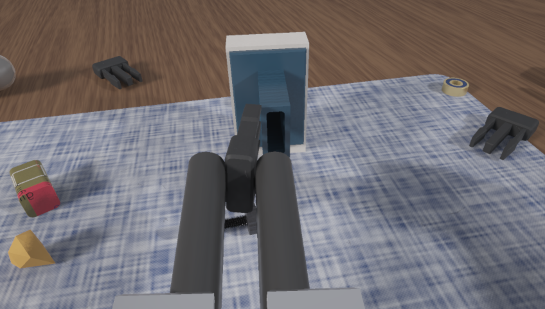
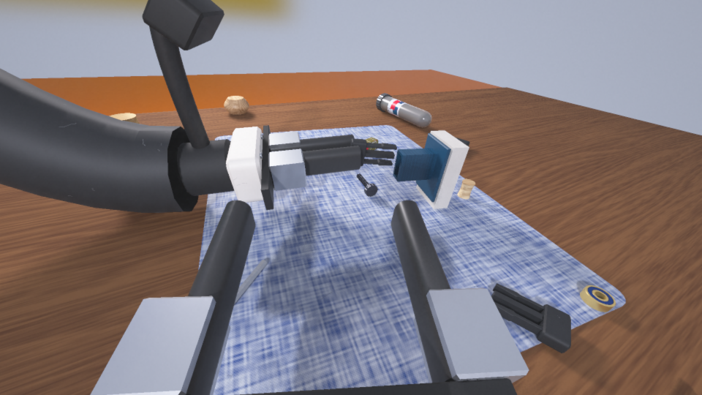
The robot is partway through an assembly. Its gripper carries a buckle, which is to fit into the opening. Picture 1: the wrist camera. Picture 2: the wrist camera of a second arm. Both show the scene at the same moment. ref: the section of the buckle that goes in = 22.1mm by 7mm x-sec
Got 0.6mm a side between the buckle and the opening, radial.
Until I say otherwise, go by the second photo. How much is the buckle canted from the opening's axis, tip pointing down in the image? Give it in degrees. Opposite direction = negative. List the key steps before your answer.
Tip at [393, 155]
30 mm back along its center line: [364, 153]
If it were straight, that would be at [364, 156]
The difference has a component of 3.5 px up in the image
At about 1.05 px/mm, that's 3.5 / 1.05 = 3.3 mm
Its back end leans asin(3.3 / 30) = 6° that way, so its tip points down in the image
Answer: 6
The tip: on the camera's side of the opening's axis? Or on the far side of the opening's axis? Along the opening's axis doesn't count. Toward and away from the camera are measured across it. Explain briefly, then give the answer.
The second photo: tip at [393, 155], opening at [397, 165]
The first photo: tip at [253, 124], opening at [276, 133]
Let g be the gap along the axis, d the offset away from the second photo's camera, and s the offset downward in the second photo
s ≈ -10.4 mm
In the second photo it looks 3.3 mm out along the axis: 0.91 g + 0.41 d + 0.01 s = 3.3
In the first photo it looks -9.6 mm across the axis (right is positive): -0.92 d + 0.4 s = -9.6
Solving: g = 1.1 mm, d = 5.9 mm
Answer: Far side
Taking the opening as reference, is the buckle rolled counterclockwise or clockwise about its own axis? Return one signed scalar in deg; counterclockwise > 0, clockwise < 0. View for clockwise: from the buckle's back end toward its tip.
-4
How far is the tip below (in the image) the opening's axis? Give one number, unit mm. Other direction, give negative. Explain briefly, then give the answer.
Tip at [393, 155], opening at [397, 165]
Gap along the axis ≈ 1.1 mm
Pushed straight in, it lands at [394, 155]
Its miss has a component of 10.7 px up in the image
Scale that way ≈ 1.03 px/mm
Offset = 10.7 / 1.03 = 10.4 mm
Answer: -10.4
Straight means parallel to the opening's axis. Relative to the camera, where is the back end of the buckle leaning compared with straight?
Away from the camera
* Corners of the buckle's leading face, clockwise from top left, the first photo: [245, 103], [261, 104], [260, 143], [245, 142]
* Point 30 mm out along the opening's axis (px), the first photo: [281, 176]
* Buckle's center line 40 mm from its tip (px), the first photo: [240, 180]
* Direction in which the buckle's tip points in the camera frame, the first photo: [0.07, -0.57, 0.82]
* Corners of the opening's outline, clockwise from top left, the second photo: [398, 152], [401, 156], [397, 178], [394, 174]
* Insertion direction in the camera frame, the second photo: [0.97, -0.08, 0.21]
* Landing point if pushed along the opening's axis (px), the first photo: [253, 123]
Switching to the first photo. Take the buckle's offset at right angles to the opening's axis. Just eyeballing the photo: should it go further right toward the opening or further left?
It should go further right.
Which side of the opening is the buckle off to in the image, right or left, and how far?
Left, 10.0 mm
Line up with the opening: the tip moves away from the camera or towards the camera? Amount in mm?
Away, 6.7 mm
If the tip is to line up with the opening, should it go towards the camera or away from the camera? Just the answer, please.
Away
